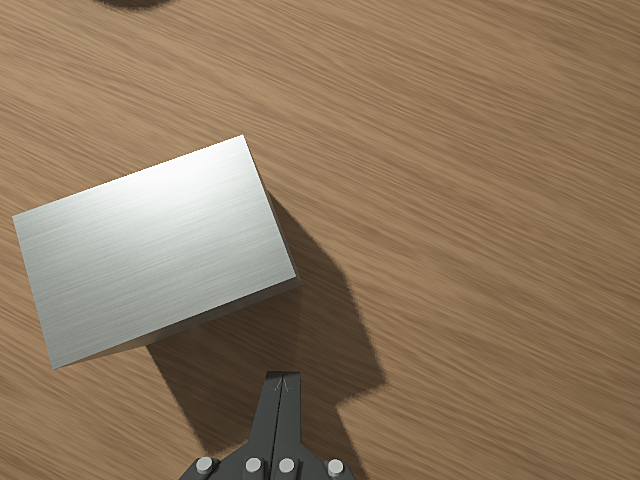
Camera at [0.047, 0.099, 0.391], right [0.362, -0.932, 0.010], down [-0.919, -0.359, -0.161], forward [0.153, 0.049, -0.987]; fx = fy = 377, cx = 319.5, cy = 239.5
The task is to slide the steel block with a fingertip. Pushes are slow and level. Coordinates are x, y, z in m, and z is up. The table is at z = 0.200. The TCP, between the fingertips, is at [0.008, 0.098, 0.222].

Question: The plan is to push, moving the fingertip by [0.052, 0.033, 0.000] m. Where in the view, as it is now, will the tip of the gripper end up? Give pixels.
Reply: [259, 247]

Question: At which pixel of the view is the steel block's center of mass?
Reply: [186, 257]

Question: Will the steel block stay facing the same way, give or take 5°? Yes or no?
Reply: No

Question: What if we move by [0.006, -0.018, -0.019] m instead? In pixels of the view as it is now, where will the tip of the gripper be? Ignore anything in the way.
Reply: [326, 380]
